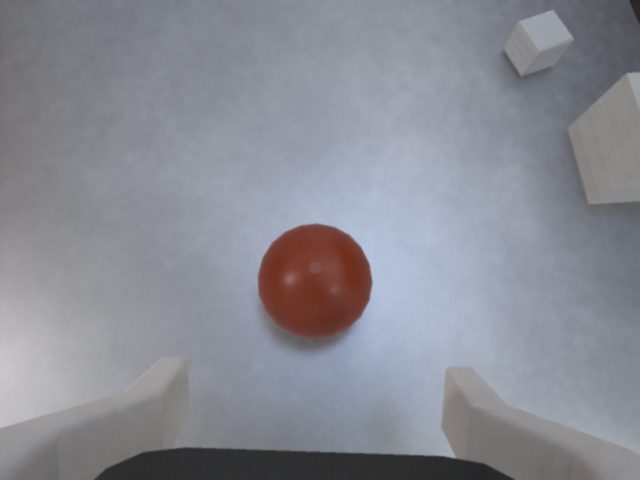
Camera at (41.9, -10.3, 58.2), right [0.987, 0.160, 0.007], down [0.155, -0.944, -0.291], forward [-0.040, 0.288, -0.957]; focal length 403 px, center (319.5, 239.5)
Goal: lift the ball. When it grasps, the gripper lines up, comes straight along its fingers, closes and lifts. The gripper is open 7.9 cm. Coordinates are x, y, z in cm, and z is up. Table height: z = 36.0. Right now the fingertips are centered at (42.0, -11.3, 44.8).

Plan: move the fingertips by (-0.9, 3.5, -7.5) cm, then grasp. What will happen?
It's held firmly, and lifts cleanly.
